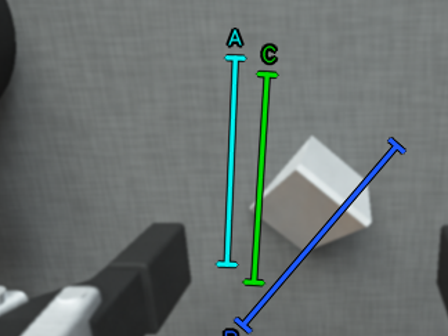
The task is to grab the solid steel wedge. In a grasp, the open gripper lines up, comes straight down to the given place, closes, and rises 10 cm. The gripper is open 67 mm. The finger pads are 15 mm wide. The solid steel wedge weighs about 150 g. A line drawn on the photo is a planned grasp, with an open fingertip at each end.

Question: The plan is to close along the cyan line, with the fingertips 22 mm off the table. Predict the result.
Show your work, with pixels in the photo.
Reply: Open fingertips: [227, 264] and [235, 58]
Way in: clear.
Between the pads: nothing. They close 6 mm to the side of it.
Answer: The fingers miss it, and close on air.
